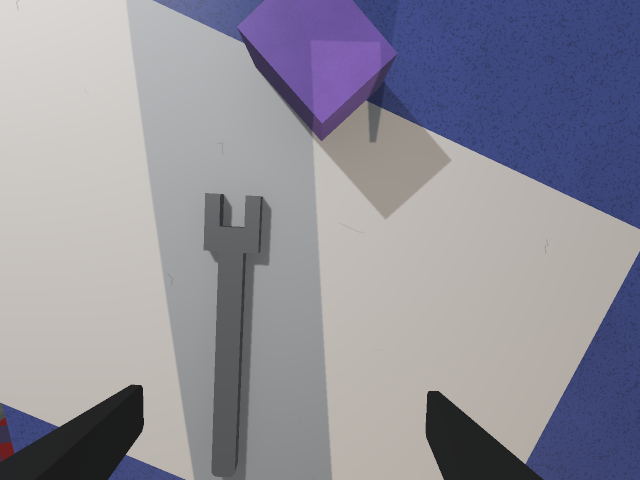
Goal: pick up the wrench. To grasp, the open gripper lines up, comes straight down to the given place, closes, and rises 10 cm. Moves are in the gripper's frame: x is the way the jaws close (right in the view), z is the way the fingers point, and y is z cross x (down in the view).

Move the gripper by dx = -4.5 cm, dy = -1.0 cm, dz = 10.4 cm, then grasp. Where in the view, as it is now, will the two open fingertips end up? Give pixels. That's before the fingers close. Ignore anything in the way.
(148, 298) and (305, 301)

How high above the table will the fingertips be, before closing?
0.3 cm

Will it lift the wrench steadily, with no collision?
Yes

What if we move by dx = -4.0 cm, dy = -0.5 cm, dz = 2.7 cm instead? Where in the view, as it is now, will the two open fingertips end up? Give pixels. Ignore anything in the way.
(75, 356) and (310, 361)

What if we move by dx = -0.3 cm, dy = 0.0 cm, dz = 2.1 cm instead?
(161, 377) and (404, 382)

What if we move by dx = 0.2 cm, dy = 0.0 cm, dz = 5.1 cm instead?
(198, 348) and (400, 352)

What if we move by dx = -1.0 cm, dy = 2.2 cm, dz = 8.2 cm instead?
(194, 365) and (366, 369)

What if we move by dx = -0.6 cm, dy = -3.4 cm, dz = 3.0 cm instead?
(160, 286) and (395, 291)

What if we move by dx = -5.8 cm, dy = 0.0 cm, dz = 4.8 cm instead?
(66, 348) and (272, 353)

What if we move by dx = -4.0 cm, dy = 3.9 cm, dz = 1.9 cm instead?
(67, 472) and (309, 477)
